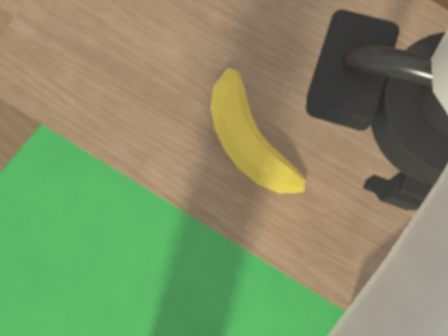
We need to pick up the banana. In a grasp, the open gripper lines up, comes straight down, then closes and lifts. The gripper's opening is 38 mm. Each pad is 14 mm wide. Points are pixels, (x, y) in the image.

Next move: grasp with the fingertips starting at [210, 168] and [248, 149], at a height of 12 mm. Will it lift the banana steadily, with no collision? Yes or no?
No
